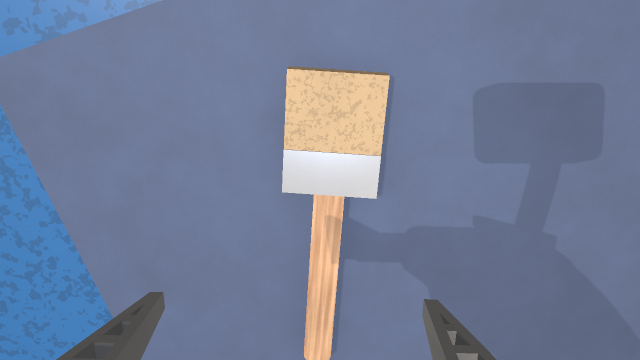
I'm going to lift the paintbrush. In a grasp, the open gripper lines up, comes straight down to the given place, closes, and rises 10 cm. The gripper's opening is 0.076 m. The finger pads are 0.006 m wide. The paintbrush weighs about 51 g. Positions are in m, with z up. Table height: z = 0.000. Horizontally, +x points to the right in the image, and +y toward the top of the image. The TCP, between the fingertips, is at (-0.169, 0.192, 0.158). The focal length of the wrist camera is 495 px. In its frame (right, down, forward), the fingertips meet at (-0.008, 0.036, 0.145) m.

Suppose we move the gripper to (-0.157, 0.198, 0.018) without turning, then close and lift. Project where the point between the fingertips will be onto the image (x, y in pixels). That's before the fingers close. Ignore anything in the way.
(333, 151)

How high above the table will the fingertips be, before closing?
0.018 m

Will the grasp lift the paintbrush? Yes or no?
No
